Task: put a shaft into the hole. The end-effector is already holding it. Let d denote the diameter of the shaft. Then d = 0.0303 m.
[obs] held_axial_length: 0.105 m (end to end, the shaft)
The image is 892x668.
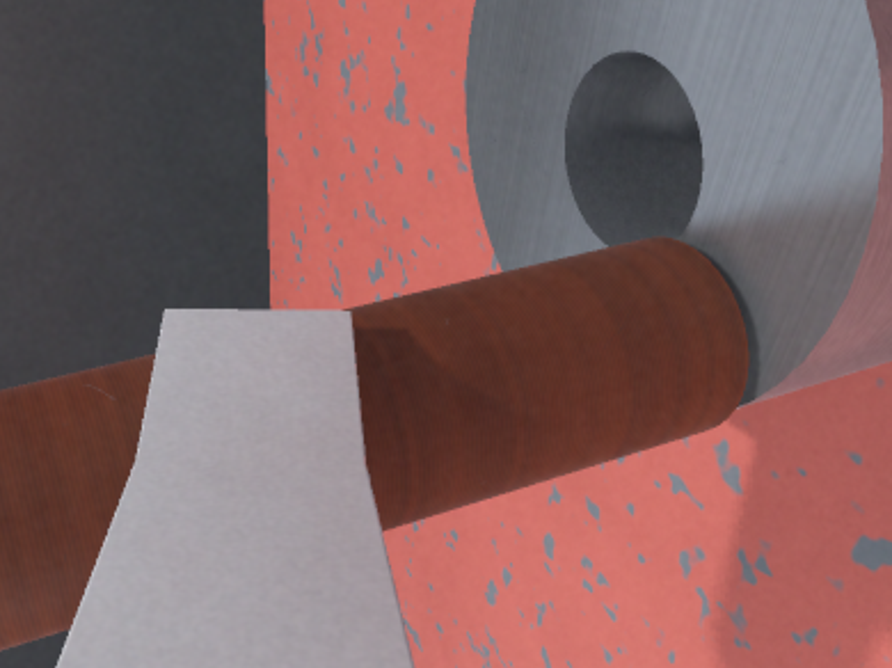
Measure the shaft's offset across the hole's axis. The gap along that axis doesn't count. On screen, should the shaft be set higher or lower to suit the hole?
higher
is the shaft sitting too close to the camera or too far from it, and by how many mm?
too close to the camera, 3 mm
